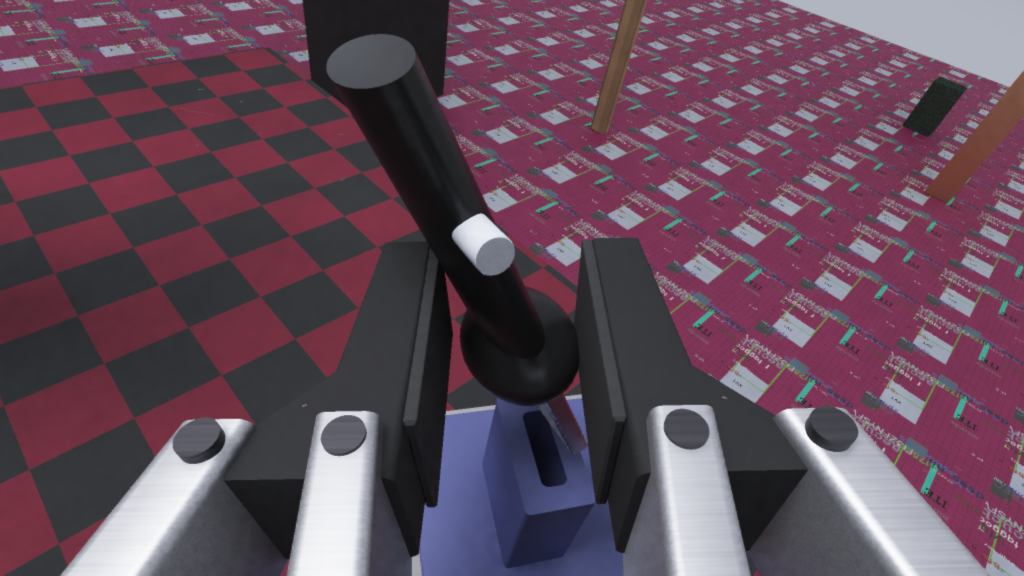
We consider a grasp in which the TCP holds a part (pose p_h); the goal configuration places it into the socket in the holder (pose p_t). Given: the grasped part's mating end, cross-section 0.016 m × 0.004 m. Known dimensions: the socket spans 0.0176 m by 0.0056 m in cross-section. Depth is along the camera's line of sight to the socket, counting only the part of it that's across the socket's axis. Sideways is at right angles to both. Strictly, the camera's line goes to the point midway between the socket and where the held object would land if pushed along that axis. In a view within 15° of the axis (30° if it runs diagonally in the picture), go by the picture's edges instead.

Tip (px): x=562, y=425
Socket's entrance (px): x=543, y=446
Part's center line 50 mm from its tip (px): x=472, y=255
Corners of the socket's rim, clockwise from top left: x=521, y=412, x=544, y=409, x=568, y=483, x=542, y=488
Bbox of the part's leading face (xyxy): [538, 397, 588, 456]
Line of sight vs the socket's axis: 31 deg
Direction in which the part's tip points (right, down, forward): [0.34, 0.69, 0.64]
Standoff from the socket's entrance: 3.6 mm
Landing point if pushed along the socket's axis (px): x=558, y=434
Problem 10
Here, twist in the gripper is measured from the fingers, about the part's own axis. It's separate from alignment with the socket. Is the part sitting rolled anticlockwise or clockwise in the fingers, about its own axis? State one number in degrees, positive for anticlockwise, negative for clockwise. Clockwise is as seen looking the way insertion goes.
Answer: +27
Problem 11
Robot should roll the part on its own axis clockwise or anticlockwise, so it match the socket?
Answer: clockwise
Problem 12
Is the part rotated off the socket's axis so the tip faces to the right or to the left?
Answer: Right
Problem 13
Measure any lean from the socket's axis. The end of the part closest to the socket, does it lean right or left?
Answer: It leans right.
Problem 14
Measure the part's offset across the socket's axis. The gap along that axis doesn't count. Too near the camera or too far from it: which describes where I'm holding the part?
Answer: Too far from it.
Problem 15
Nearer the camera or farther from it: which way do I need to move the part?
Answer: Nearer the camera.
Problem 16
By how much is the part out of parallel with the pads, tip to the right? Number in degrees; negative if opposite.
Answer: +19
